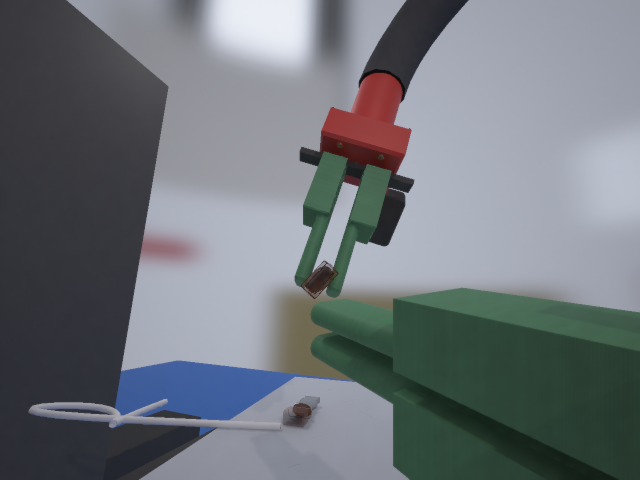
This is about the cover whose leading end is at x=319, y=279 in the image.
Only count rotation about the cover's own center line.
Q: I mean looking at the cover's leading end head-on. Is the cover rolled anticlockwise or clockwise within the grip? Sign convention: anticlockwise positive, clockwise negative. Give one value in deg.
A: -25.5

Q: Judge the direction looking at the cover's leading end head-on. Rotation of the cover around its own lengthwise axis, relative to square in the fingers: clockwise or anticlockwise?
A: clockwise

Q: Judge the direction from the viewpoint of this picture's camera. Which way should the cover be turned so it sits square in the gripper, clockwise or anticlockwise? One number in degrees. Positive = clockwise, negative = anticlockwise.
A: -25.5
